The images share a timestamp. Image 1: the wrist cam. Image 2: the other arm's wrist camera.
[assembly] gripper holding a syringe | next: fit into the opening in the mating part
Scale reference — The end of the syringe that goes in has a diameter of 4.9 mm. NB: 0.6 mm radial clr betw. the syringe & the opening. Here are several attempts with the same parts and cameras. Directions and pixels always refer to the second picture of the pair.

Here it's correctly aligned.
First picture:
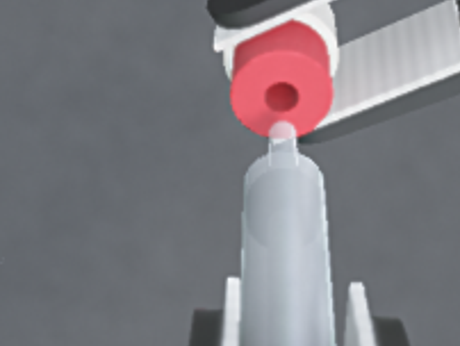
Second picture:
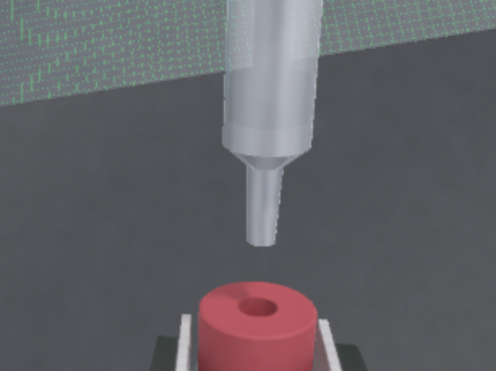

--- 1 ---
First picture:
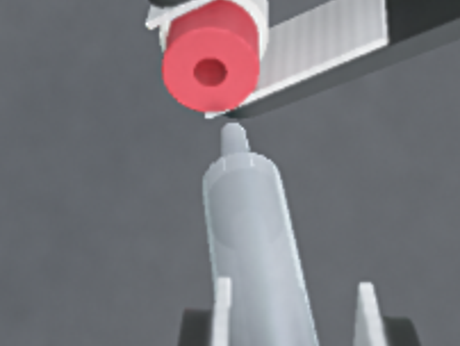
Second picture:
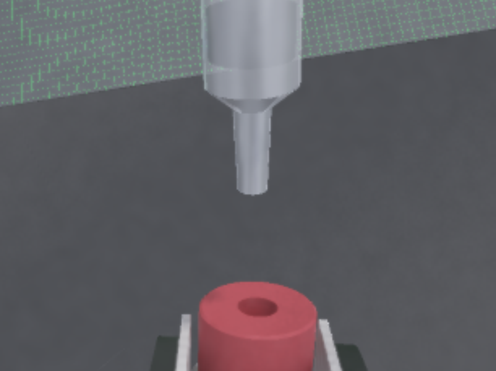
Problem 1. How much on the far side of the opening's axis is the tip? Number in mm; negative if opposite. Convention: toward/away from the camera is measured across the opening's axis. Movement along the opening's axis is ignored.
-4.2
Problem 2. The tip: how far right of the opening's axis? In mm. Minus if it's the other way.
-1.6
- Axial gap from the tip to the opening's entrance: 20.4 mm
